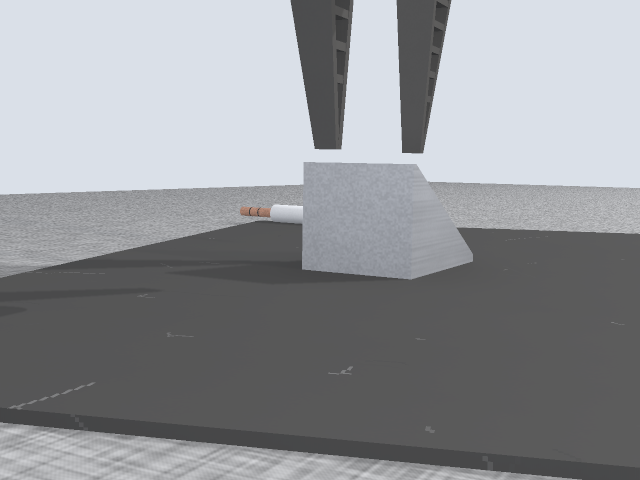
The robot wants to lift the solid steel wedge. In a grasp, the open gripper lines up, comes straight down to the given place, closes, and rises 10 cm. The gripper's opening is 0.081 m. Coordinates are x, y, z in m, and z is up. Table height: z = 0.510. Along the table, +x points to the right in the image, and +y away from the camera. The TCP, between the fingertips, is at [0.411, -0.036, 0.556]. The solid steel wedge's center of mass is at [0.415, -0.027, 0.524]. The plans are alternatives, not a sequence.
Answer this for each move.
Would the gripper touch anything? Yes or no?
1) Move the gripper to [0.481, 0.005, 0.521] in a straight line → Yes
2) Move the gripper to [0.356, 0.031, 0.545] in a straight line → No
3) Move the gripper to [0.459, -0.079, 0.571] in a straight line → No
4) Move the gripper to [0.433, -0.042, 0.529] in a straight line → No
